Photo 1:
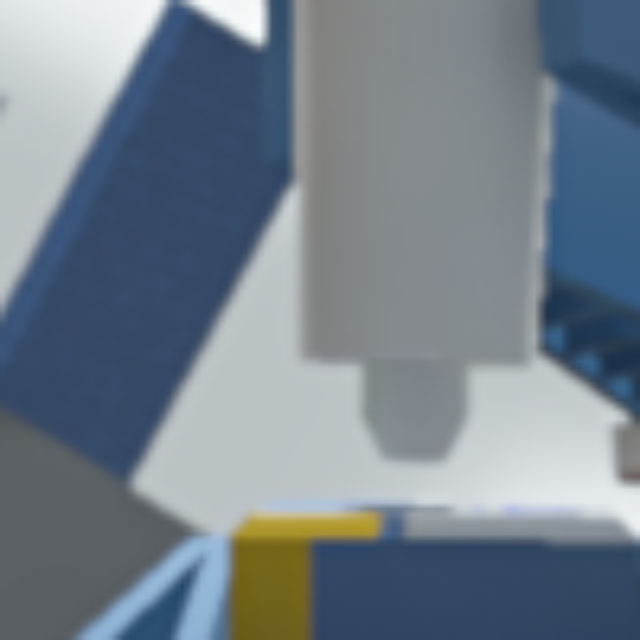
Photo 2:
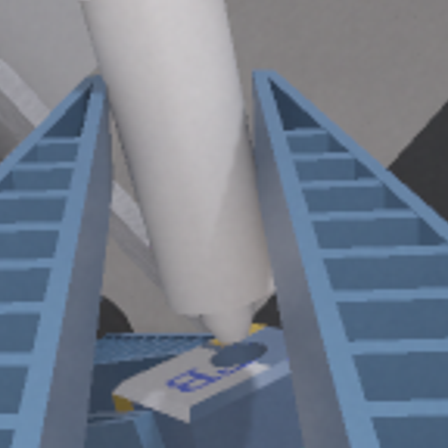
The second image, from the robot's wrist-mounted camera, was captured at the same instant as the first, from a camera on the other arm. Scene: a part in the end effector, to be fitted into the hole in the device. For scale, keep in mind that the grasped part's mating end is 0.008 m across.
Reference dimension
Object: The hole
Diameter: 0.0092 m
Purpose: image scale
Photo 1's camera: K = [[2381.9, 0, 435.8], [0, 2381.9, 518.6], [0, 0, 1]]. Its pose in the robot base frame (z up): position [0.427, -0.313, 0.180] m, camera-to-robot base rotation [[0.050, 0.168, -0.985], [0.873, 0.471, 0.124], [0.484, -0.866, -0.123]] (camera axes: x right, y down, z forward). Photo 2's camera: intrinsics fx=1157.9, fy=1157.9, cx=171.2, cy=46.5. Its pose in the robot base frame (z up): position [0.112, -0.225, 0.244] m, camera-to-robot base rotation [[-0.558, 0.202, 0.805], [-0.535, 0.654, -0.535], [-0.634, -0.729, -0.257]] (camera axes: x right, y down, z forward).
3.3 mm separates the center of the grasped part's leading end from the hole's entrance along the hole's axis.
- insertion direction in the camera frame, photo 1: [-0.01, 1.00, 0.05]
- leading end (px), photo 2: (233, 337)
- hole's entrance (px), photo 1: (401, 508)
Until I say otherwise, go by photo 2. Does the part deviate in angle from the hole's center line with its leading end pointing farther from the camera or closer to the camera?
farther
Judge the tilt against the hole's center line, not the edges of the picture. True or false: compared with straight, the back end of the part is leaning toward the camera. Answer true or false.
true
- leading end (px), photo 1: (413, 462)
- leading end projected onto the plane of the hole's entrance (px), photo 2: (238, 357)
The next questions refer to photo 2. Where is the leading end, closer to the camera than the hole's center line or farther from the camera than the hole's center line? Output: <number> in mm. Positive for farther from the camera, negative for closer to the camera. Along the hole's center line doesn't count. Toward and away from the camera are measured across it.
-1
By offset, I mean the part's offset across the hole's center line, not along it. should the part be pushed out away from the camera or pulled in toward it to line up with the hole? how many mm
pushed out away from the camera, 1 mm
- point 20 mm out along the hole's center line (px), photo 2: (207, 229)
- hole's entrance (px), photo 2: (238, 354)
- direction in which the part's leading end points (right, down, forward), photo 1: [-0.03, 1.00, 0.01]
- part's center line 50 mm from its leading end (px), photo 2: (156, 16)
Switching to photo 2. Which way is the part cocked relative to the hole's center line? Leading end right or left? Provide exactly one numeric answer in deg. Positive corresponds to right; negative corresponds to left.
0
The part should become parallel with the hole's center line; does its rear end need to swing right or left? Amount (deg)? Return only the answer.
0 degrees
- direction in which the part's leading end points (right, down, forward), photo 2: [0.23, 0.97, 0.11]
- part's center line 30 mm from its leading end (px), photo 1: (424, 47)
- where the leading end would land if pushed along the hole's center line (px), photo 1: (413, 507)
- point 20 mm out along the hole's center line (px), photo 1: (404, 229)
